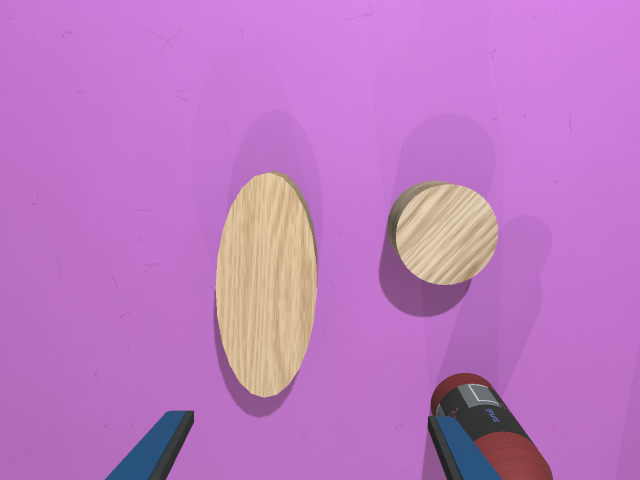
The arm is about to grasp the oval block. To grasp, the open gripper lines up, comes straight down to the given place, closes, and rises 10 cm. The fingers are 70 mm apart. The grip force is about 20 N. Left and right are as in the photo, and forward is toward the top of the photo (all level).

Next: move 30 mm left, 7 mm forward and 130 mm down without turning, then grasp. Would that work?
Yes.

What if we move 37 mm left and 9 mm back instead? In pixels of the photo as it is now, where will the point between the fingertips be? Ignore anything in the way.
(189, 446)

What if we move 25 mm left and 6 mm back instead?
(228, 435)

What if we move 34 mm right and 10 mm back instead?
(423, 448)

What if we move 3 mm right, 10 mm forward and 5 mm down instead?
(320, 378)

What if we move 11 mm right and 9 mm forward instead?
(346, 392)

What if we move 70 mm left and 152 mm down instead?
(203, 284)

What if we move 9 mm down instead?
(311, 403)

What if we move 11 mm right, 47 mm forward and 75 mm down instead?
(340, 226)
